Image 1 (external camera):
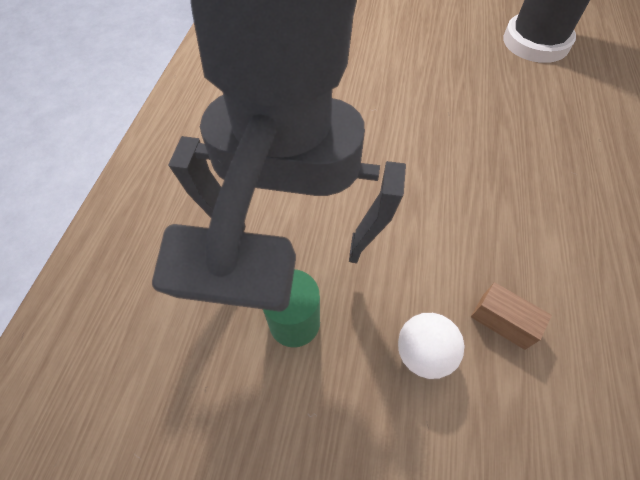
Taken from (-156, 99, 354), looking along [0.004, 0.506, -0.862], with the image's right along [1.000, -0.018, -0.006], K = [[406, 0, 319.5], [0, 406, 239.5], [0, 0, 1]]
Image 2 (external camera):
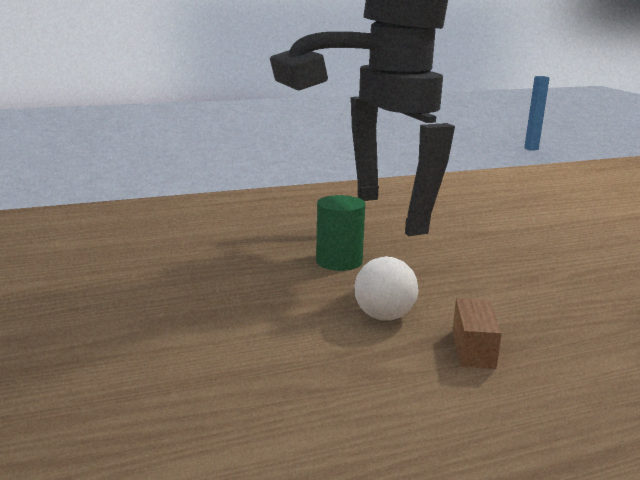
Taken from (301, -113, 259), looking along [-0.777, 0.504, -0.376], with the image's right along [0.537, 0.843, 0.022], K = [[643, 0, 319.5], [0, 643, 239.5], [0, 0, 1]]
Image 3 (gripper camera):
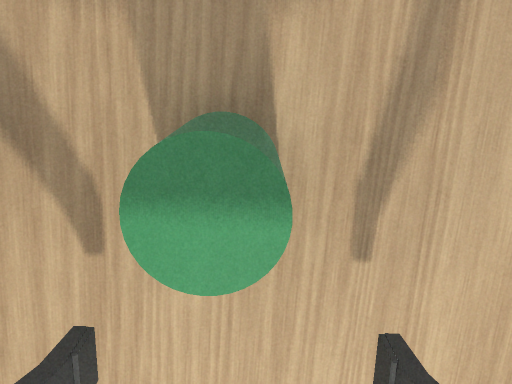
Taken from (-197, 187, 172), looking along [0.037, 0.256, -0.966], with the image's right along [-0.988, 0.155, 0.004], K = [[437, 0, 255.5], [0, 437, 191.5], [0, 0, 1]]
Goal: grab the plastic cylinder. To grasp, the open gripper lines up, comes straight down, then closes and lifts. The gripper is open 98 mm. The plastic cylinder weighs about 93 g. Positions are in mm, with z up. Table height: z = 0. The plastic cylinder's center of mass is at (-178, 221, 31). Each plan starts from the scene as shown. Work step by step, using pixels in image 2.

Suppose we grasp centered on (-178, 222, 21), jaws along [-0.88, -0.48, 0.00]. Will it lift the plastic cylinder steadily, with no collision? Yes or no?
Open fingertips: (298, 232) and (387, 252)
Their height above the table: 21 mm
Way in: clear.
The fingers overlap it by 40 mm from their tips.
Width at the pads: 45 mm
Once gripped, the pads press on it head-on.
Weight: about 93 g
Center of mass: (340, 232), 1 mm horizontally from the middle of where it's gripped
The pads can hold that.
Answer: Yes

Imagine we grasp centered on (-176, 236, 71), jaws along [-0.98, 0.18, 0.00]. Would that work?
Open fingertips: (335, 177) and (379, 207)
Their height above the table: 71 mm
Way in: clear.
Between the pads: nothing. They close 10 mm short of it.
Answer: No.

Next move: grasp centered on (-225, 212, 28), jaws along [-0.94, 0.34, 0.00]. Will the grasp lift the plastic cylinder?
Open fingertips: (298, 206) and (317, 239)
Their height above the table: 28 mm
Way in: a finger hits the plastic cylinder at (322, 207).
Answer: No.

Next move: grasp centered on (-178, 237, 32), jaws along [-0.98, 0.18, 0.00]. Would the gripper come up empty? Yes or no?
Open fingertips: (334, 212) and (376, 246)
Their height above the table: 32 mm
Way in: clear.
The fingers overlap it by 29 mm from their tips.
Width at the pads: 44 mm
Once gripped, the pads press on it about 15° from head-on.
Weight: about 93 g
Center of mass: (340, 232), 16 mm horizontally from the middle of where it's gripped
The pads can hold that.
Answer: No
